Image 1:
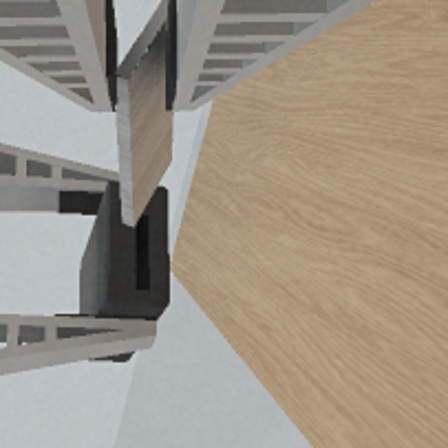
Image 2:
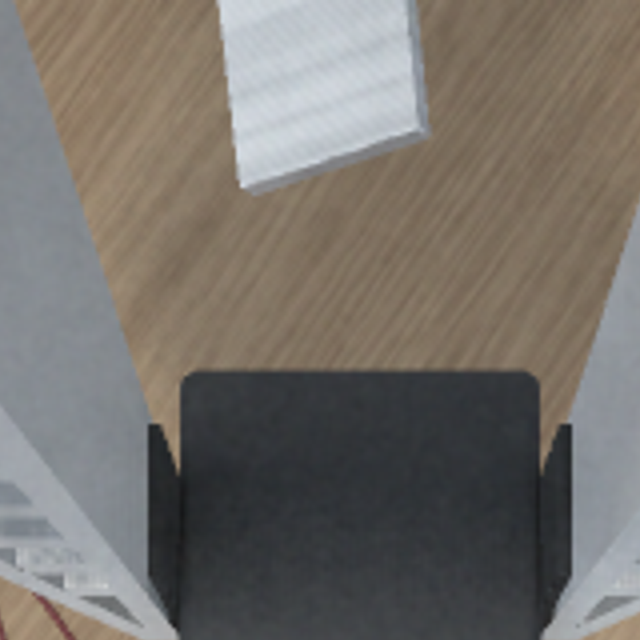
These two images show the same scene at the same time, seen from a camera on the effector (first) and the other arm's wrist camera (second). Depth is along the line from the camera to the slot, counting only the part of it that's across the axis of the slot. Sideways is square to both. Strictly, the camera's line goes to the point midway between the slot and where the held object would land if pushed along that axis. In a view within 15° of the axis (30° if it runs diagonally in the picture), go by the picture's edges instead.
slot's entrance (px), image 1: (142, 251)
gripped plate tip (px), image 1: (147, 191)
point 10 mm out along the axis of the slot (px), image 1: (149, 238)
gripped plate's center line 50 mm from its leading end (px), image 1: (146, 50)
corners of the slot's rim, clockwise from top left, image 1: (135, 214), (149, 215), (149, 290), (135, 289)
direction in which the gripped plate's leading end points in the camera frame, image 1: [0.01, 0.43, 0.90]
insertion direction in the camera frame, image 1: [-0.19, 0.32, 0.93]
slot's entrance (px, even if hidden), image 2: (386, 412)
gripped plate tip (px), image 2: (333, 164)
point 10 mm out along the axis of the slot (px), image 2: (386, 322)
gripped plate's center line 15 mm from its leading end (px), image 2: (316, 14)
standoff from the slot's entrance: 25.5 mm
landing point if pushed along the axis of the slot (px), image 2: (332, 396)
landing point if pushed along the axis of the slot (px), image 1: (129, 231)

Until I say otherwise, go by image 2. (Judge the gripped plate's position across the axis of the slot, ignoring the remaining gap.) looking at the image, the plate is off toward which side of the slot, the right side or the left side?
the left side

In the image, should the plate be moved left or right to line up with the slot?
Right

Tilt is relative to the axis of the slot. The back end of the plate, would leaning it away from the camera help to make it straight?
Yes

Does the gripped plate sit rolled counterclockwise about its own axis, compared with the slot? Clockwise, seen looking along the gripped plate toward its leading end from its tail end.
no

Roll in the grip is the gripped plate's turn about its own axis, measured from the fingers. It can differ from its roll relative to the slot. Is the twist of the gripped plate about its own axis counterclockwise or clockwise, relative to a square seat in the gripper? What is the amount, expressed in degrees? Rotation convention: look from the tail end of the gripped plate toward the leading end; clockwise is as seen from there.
clockwise, 27 degrees

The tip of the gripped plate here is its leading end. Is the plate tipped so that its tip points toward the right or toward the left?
Its tip points toward the right.

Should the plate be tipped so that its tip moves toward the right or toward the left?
Its tip should move toward the left.

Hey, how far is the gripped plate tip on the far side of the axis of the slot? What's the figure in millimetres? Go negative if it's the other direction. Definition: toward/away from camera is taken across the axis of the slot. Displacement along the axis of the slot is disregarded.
-3.6
